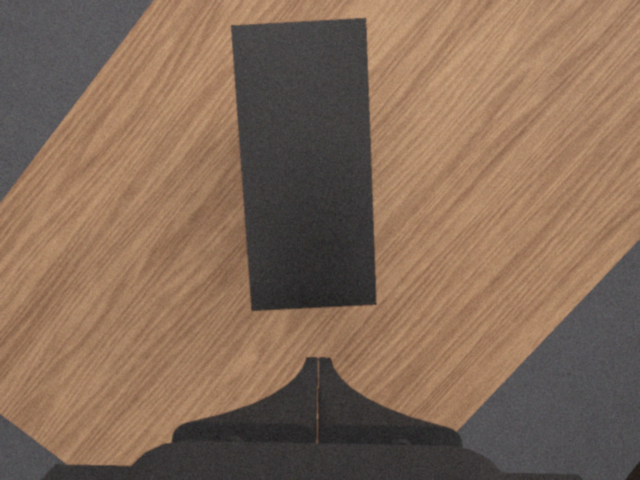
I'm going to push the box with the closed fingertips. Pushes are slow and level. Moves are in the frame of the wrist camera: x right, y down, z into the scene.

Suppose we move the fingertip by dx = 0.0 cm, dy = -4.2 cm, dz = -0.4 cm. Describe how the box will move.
It slides along with almost no turn.
